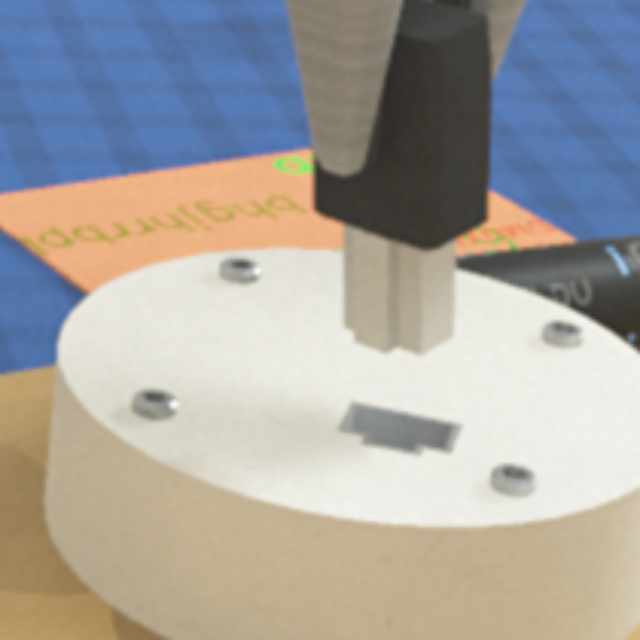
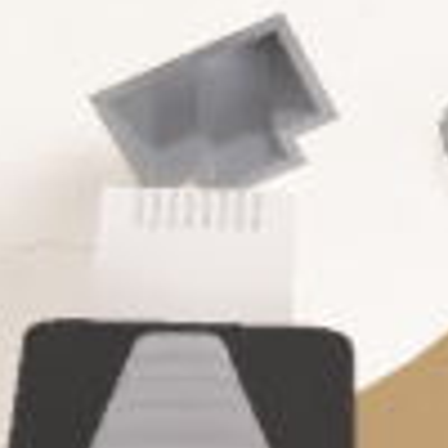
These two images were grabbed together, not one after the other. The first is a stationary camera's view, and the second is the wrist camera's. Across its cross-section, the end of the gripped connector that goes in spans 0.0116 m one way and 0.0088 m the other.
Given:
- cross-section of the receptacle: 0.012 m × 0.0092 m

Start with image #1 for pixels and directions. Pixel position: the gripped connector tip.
[398, 334]

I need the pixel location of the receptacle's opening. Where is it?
[400, 427]

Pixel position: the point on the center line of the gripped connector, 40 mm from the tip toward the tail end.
[402, 18]

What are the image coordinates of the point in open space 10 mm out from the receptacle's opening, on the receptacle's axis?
[410, 352]

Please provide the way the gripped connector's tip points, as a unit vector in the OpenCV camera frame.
[0.03, 0.95, 0.31]

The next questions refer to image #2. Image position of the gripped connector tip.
[199, 229]

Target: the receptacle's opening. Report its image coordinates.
[214, 107]

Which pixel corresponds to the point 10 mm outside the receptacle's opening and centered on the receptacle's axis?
[218, 192]

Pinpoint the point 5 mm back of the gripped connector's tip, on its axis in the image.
[195, 282]

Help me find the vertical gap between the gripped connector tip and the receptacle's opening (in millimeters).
12 mm

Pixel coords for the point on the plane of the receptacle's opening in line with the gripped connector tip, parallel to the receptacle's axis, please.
[195, 123]

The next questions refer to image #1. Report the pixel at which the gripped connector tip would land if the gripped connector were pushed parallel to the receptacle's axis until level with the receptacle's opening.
[386, 426]

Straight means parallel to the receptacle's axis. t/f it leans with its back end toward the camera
true

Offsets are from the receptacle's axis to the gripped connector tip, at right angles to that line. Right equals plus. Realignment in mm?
2 mm

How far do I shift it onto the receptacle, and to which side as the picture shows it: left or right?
2 mm to the right

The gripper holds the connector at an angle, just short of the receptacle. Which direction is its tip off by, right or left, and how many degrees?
Right, 5.8 degrees

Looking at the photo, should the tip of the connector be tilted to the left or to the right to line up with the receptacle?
To the left.

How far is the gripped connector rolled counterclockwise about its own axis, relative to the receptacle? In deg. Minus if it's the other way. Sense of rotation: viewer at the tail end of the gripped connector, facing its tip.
-26.3

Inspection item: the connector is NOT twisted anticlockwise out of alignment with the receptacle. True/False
True

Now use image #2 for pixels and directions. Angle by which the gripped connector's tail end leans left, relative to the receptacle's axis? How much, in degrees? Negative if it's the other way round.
3.8

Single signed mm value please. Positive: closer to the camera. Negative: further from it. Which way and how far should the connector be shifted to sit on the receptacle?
1

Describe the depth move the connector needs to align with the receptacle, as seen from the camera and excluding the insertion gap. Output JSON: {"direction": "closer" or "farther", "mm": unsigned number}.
{"direction": "closer", "mm": 1}
